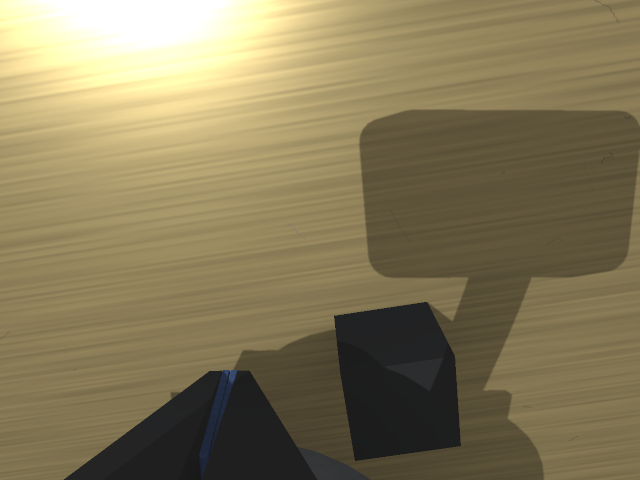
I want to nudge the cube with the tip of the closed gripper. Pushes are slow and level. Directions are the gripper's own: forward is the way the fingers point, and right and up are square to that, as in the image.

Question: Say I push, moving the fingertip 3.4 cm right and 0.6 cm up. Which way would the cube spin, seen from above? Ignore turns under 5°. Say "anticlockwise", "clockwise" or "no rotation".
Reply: clockwise
